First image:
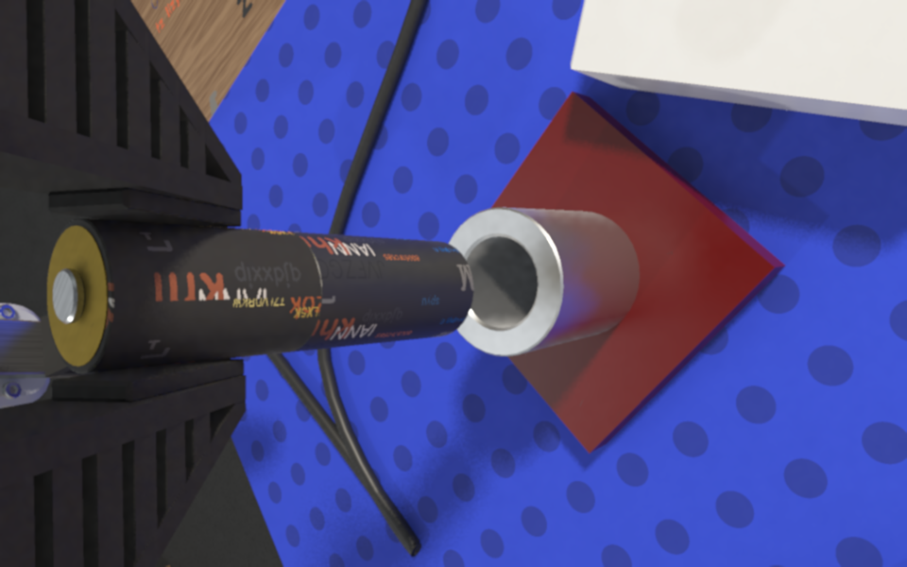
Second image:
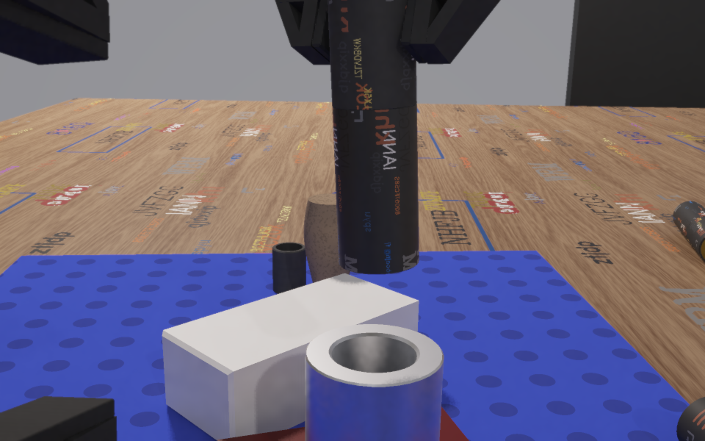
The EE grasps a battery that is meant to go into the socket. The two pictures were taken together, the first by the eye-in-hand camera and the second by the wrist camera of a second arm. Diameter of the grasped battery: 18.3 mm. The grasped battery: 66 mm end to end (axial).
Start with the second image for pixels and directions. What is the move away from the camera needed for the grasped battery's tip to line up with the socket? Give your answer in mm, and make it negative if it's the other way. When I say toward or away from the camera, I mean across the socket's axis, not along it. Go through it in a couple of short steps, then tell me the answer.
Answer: The second image: tip at x=378, y=262, socket at x=374, y=351
The first image: tip at x=437, y=288, socket at x=496, y=282
Let g be the gap along the axis, d the offset away from the second image's camera, and s the offset to the right in the second image
s ≈ 0.6 mm
In the second image it looks 20.0 mm out along the axis: 0.9 g + 0.43 d = 20.0
In the first image it looks 11.5 mm out along the axis: 0.58 g - 0.75 d - 0.31 s = 11.5
Solving: g = 21.7 mm, d = 1.2 mm
Answer: -1.2

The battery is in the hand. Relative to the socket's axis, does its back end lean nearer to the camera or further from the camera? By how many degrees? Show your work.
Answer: If it were straight, the battery would be seen about 71° from end-on
It's seen about 72° from end-on
Its back end leans 72 - 71 = 1° further from the camera, so its tip points nearer to the camera
Answer: 1 deg further

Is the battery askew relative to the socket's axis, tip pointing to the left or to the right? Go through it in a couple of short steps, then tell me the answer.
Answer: Tip at x=378, y=262
50 mm back along its center line: x=372, y=36
If it were straight, that would be at x=384, y=36
The difference has a component of 12.4 px to the left
At about 4.76 px/mm, that's 12.4 / 4.76 = 2.6 mm
Its back end leans asin(2.6 / 50) = 3° that way, so its tip points to the right
Answer: right
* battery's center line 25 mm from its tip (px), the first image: x=337, y=290
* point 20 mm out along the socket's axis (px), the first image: x=437, y=288
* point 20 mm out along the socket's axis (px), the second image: x=376, y=270
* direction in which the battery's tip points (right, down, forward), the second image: [0.04, 0.97, 0.26]
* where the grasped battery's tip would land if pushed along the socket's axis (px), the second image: x=376, y=349
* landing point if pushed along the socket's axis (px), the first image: x=501, y=282
